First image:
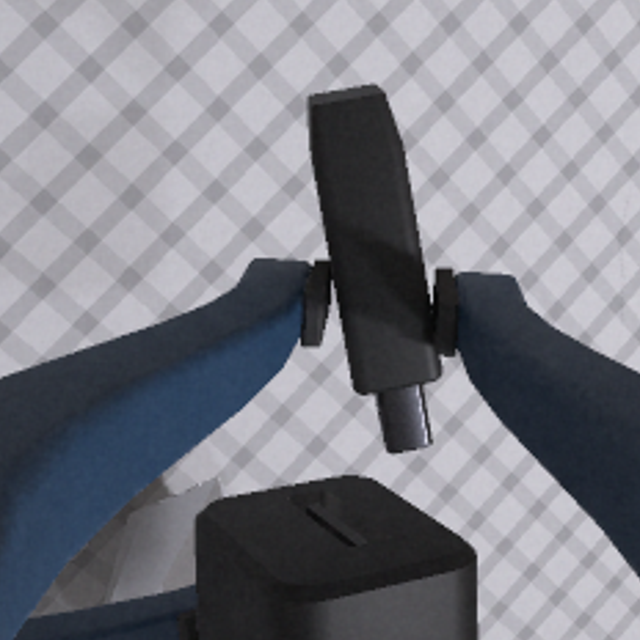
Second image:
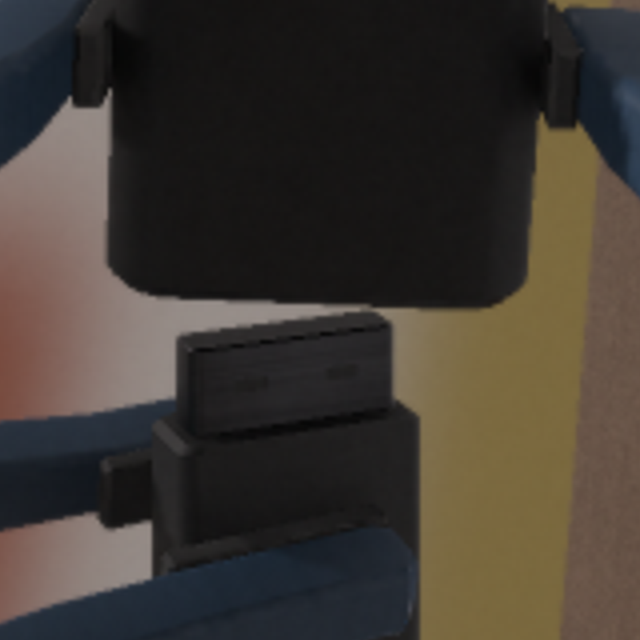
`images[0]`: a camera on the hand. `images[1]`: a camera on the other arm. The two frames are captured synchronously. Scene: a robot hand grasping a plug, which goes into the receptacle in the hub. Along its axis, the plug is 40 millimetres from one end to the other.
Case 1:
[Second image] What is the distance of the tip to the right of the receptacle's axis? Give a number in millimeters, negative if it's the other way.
-4.3
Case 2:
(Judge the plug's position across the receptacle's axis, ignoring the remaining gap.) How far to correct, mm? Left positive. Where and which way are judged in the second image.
-4.3 mm
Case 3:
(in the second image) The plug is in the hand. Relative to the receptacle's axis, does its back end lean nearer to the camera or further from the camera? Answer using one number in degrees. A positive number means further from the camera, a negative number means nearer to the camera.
-8
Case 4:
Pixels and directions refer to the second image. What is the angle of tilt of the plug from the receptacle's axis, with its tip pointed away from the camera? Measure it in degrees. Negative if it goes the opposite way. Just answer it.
8
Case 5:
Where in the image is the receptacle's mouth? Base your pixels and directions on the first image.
(336, 516)
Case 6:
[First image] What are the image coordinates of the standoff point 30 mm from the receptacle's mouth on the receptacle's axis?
(330, 267)
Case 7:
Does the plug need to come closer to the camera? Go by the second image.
Yes.
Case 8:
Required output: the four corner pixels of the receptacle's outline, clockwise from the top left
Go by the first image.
(284, 497), (325, 489), (393, 538), (349, 548)
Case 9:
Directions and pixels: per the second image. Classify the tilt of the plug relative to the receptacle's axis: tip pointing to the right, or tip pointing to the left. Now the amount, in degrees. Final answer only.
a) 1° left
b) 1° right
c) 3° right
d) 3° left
d
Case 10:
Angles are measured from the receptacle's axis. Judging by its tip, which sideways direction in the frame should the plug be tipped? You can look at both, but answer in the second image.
Right
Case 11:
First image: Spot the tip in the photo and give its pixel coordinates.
(403, 426)
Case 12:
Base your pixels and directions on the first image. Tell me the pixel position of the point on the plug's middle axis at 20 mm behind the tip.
(374, 261)
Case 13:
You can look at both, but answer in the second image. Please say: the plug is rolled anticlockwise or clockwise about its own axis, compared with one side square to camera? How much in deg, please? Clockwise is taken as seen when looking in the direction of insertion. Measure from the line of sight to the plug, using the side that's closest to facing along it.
20° clockwise
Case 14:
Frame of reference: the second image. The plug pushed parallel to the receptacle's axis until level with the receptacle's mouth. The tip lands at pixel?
(291, 207)
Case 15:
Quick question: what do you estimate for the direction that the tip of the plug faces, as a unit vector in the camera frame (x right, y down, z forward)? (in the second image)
[0.00, -1.00, -0.06]
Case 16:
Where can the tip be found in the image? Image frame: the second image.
(285, 329)
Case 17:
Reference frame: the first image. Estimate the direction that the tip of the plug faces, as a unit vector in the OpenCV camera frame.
[0.17, 0.98, 0.12]
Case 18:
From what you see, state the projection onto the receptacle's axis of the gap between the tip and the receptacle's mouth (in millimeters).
11.0
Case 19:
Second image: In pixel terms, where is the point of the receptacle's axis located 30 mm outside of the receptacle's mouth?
(323, 575)
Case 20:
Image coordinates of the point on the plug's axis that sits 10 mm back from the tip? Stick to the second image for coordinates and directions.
(286, 443)
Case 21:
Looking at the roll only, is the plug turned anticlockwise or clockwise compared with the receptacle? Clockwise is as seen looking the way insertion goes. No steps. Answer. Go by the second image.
clockwise
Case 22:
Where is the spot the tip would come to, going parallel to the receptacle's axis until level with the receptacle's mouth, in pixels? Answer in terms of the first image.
(405, 517)
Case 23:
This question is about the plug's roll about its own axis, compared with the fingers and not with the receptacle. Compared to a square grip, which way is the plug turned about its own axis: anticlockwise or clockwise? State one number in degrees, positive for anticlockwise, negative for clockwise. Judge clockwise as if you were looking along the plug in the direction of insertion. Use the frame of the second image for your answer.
5
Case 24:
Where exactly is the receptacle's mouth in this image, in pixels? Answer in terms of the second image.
(341, 240)
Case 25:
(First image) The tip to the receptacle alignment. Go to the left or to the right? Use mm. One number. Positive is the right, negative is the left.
-8.1
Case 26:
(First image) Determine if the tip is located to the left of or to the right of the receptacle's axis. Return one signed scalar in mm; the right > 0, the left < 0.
8.1
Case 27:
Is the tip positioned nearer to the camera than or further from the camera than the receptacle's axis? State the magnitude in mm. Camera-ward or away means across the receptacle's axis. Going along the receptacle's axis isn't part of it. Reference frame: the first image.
0.9 mm nearer
